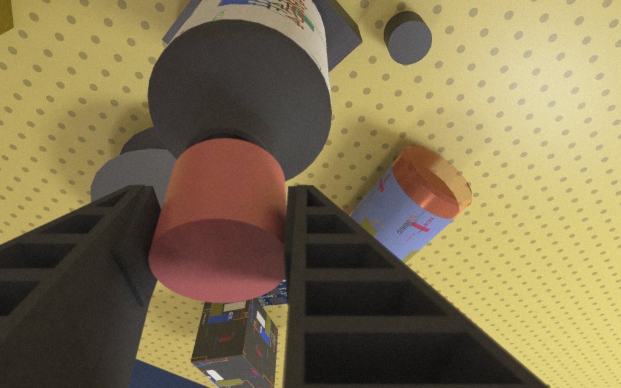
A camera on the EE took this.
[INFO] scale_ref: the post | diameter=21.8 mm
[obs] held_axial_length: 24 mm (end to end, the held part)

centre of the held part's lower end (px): x=229, y=183
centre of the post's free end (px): x=229, y=163
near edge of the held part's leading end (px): x=241, y=139
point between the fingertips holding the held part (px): x=226, y=214
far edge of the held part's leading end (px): x=220, y=220
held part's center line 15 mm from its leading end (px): x=225, y=230
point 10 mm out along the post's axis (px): x=222, y=189
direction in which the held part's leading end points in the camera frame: [-0.09, -0.68, 0.73]
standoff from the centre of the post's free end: 0.006 m
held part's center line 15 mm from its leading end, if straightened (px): x=218, y=229

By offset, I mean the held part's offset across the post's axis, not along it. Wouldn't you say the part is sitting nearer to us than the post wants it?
No

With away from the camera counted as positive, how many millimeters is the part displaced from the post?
1 mm

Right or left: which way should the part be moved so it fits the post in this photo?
left

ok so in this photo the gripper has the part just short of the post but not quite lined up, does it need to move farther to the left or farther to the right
farther to the left

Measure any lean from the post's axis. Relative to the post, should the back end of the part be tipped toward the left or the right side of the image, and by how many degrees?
Toward the left side, 5 degrees

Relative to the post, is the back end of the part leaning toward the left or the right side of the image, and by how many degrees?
Toward the right side, 5 degrees
